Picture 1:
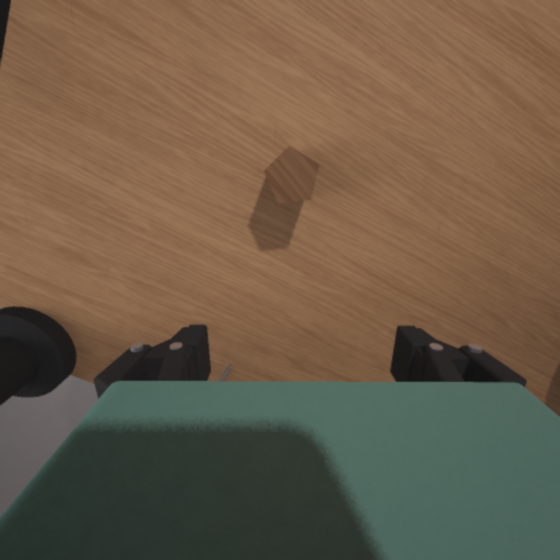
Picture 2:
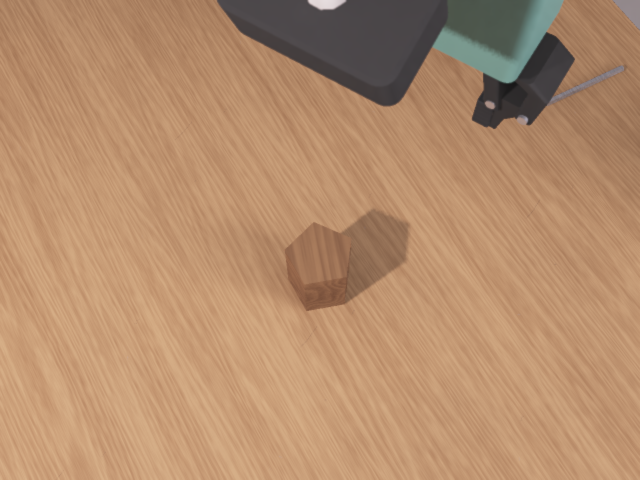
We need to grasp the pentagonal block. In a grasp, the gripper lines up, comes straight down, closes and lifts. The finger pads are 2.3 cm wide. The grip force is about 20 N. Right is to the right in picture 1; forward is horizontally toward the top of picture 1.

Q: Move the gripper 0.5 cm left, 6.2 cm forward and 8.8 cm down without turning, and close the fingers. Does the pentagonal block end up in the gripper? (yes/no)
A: yes

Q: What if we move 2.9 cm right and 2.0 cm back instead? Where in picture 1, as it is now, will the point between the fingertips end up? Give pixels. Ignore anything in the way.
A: (359, 383)

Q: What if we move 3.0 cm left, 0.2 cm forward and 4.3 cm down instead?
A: (247, 306)

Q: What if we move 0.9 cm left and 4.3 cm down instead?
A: (281, 309)

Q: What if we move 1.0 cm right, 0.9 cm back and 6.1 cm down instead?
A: (309, 310)

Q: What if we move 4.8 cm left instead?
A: (198, 348)

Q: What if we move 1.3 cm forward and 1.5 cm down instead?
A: (299, 308)

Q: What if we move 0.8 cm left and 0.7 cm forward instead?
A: (283, 335)

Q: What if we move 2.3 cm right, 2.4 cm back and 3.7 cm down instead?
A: (333, 348)
